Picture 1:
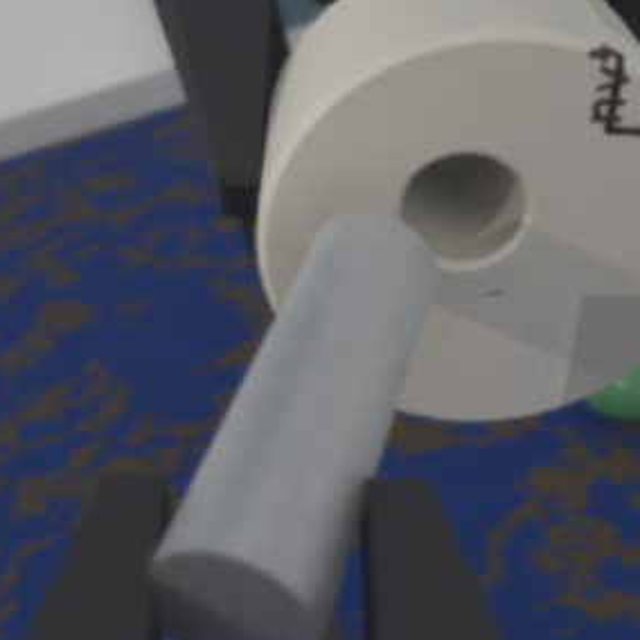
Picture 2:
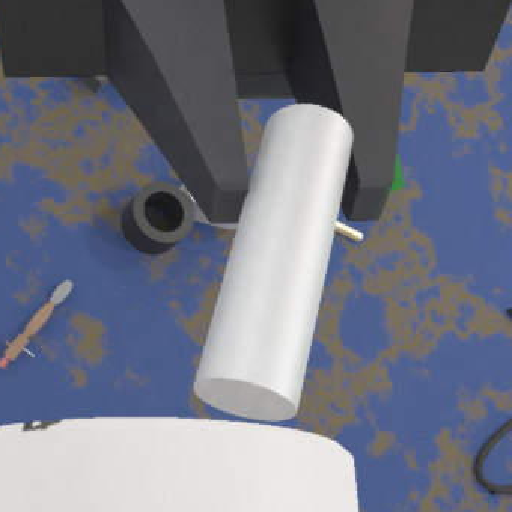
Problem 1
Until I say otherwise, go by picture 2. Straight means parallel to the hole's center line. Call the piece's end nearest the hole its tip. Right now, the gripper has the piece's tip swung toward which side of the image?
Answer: Left
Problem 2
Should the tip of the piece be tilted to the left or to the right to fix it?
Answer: The tip should be tilted to the right.
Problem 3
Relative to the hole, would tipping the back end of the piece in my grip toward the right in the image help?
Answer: No
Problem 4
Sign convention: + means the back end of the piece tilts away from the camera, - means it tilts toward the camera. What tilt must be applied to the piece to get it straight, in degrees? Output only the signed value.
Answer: -6.0
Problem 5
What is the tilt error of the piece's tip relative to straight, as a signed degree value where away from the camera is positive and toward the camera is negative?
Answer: -6.0°
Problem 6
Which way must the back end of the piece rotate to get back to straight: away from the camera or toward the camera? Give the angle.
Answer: Toward the camera, 6.0°
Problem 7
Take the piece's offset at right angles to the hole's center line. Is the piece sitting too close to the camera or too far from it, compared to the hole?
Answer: Too far
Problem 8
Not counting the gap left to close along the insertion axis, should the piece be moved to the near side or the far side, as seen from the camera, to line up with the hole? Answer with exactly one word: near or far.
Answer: near
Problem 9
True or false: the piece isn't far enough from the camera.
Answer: False
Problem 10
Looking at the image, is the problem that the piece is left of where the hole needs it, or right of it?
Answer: It's right of it.
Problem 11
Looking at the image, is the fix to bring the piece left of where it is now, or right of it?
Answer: The fix is to bring it left.
